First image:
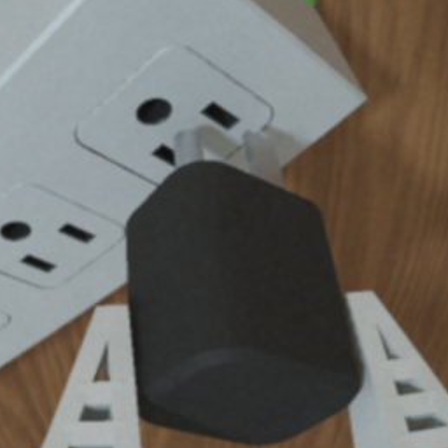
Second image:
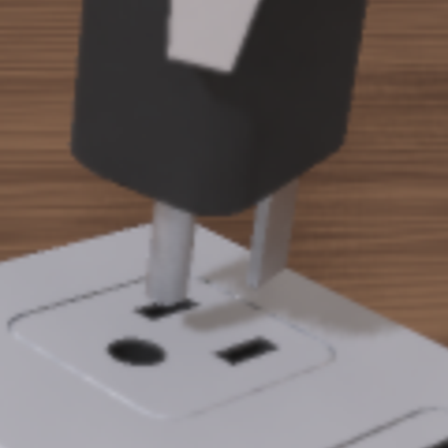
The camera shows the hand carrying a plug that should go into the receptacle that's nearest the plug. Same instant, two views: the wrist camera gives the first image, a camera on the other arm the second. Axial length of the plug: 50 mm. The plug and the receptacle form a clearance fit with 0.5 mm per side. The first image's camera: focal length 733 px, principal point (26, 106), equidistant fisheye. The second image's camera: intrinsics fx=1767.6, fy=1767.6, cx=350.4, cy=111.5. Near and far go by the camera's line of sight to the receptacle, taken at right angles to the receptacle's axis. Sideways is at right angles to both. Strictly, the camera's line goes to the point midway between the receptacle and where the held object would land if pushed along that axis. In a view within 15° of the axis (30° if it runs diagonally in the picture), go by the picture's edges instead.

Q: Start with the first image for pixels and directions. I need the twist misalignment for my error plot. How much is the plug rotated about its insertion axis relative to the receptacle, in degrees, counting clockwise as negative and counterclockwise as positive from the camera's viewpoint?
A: 11.2°

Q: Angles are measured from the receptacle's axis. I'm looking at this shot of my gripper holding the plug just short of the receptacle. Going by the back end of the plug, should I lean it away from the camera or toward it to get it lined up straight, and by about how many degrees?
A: Away from the camera, 3.6°

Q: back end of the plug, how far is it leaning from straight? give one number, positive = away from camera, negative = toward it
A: -3.6°

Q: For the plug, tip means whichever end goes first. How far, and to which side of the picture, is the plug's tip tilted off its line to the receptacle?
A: 6.3° to the right

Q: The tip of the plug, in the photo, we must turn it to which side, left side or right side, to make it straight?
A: left

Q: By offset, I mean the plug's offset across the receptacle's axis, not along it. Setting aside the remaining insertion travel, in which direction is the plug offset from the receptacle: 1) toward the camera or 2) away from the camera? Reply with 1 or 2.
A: 2

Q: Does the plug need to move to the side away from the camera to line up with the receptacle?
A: No

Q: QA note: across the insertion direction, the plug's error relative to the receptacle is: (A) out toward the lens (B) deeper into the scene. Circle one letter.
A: B

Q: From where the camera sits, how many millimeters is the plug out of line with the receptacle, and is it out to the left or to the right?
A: 5 mm, to the right
